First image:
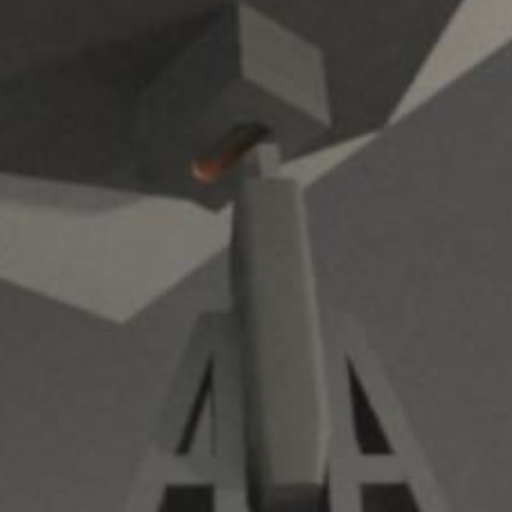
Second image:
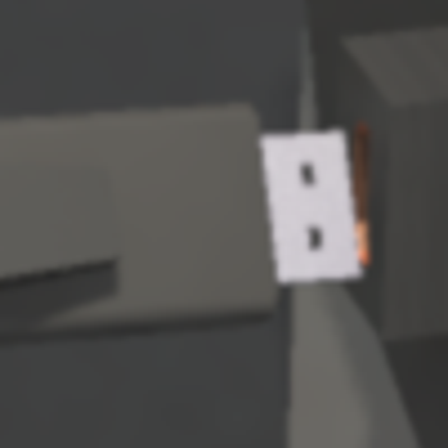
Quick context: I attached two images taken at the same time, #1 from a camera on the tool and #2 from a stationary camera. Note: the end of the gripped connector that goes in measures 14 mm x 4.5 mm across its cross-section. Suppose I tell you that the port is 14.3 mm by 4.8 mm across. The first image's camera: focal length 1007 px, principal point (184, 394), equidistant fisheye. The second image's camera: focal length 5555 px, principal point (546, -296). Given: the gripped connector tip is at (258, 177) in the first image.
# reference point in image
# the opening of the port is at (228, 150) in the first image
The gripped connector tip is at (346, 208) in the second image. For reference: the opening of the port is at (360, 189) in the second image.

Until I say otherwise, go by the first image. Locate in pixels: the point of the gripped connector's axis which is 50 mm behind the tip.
(287, 504)

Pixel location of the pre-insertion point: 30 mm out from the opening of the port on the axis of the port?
(234, 331)

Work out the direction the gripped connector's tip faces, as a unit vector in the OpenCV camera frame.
[-0.03, -0.87, 0.50]

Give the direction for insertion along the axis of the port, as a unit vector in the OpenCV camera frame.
[0.00, -0.89, 0.46]

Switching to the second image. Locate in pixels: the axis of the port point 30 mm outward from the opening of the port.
(63, 224)

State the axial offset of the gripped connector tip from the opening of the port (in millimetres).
3.0 mm

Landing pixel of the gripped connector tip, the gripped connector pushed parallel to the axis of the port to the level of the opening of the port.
(376, 204)

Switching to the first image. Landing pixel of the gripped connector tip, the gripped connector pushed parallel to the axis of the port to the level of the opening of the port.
(257, 161)

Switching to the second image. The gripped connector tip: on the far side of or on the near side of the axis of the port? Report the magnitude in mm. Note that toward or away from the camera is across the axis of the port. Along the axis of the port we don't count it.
Near side, 4.6 mm

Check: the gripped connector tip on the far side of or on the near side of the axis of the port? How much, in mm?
Near side, 4.6 mm

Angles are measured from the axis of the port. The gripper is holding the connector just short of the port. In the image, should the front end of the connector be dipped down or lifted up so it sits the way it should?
up

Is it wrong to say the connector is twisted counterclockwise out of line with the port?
No

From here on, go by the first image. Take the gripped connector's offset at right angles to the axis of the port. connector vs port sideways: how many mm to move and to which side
4.1 mm, left

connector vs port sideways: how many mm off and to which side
4.1 mm, right

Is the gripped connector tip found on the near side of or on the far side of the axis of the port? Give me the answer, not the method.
Far side
